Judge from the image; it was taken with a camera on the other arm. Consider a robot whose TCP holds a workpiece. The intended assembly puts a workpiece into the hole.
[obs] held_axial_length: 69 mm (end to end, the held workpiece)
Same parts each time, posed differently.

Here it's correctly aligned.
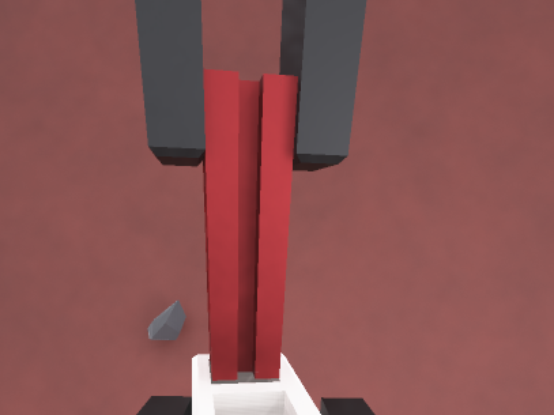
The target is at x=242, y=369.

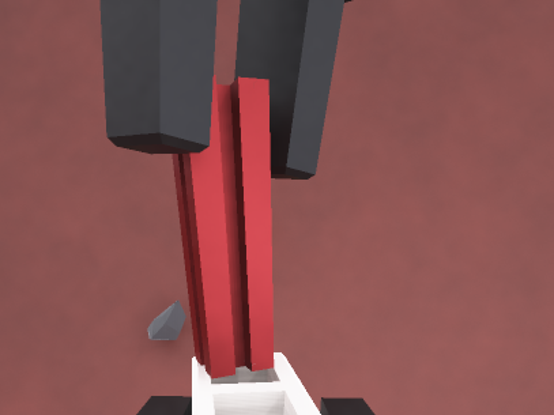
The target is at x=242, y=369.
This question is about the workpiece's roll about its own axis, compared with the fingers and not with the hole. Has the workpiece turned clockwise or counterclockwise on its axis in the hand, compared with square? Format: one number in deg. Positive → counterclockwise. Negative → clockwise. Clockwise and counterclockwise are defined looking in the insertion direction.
-22
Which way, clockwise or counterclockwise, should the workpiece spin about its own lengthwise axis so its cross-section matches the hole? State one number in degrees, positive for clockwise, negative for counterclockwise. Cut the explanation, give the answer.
13
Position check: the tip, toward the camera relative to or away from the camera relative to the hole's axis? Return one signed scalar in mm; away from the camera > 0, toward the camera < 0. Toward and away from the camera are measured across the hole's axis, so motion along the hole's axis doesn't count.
2
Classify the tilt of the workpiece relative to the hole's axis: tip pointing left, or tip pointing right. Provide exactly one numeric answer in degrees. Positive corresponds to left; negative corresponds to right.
-4
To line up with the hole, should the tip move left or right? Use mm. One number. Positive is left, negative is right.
-3

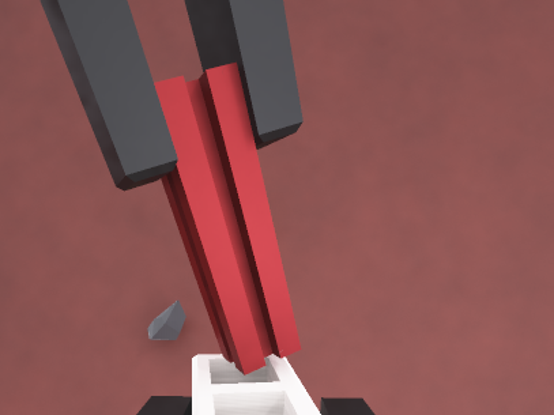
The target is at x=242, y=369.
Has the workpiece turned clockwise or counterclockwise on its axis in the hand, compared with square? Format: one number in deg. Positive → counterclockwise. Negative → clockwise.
0
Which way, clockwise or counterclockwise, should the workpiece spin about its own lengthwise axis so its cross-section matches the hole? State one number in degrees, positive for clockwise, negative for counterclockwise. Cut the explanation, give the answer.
15
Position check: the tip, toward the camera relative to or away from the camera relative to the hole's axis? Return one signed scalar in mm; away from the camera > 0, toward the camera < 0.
5
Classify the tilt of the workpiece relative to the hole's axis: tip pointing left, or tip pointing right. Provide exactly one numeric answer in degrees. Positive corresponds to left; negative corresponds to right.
-17
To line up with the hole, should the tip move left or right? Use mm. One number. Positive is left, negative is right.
6

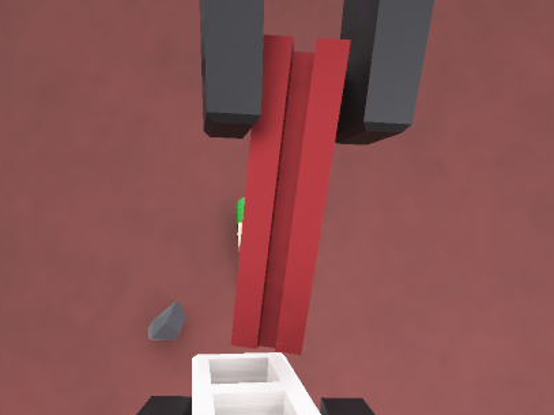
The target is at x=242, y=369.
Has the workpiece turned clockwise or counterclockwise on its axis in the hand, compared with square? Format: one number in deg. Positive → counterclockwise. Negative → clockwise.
-16
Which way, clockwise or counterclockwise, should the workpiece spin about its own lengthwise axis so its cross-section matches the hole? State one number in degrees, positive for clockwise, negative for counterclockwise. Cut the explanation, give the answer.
-17
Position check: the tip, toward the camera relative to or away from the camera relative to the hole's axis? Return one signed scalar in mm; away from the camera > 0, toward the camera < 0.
-1
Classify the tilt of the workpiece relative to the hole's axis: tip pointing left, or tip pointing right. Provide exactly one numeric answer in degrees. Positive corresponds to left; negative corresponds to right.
5
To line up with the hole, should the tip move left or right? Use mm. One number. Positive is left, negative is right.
8

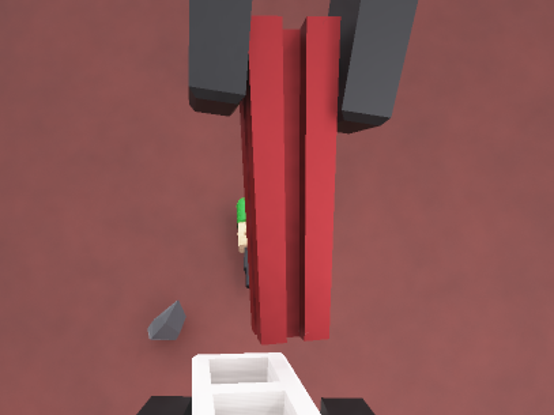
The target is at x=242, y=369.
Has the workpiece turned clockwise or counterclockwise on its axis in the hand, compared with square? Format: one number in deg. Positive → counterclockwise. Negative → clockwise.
0
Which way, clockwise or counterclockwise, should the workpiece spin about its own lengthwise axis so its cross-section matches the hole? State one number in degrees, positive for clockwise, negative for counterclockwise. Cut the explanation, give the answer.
0
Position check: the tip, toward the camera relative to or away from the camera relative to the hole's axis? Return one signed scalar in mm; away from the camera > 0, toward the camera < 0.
3
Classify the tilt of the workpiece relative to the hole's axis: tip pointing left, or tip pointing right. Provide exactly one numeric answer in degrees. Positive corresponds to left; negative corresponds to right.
-4
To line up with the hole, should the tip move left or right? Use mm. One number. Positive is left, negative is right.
14

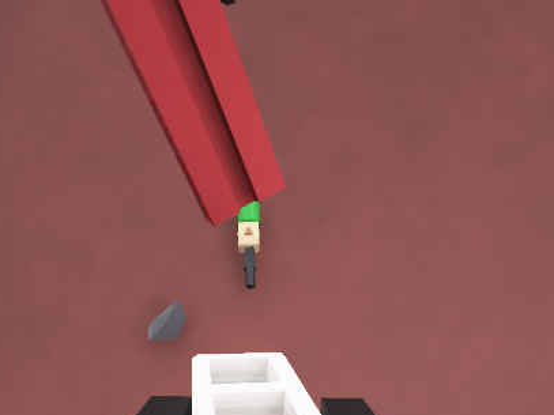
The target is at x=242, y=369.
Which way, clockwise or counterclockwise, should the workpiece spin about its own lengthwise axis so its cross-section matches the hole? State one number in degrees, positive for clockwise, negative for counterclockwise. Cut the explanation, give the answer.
3
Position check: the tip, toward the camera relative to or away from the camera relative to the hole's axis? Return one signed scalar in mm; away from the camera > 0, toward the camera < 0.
5
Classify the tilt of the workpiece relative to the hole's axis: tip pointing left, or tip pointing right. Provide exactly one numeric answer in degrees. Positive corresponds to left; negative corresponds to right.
-26
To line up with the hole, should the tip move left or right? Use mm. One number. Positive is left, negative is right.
0

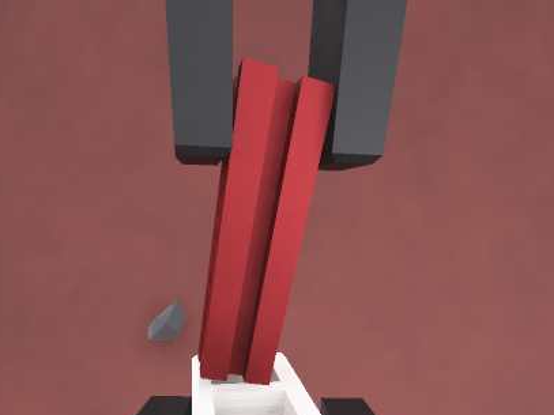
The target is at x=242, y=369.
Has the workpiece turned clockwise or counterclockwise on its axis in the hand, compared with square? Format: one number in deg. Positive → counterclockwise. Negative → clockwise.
0
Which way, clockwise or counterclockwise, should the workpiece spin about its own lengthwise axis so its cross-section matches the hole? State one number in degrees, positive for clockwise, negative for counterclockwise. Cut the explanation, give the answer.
1
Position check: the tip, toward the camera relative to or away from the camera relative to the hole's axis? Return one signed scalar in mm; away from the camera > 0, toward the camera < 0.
-4
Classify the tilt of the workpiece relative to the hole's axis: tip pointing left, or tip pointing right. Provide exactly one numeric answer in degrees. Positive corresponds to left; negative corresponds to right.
9
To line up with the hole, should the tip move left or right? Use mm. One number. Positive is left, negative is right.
-3

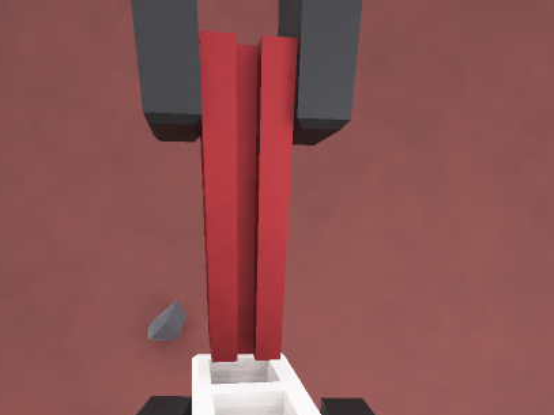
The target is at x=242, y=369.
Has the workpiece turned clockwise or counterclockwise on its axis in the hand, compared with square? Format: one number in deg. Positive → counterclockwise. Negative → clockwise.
0
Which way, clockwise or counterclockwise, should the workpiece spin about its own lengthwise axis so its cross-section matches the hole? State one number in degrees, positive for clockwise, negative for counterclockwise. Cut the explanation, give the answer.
0
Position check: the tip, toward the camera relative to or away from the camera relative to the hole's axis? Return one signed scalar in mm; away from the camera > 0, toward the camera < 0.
0
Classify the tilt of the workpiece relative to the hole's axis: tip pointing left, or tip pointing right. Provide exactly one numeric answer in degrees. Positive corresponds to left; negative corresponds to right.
0
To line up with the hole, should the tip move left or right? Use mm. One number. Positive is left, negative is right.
0
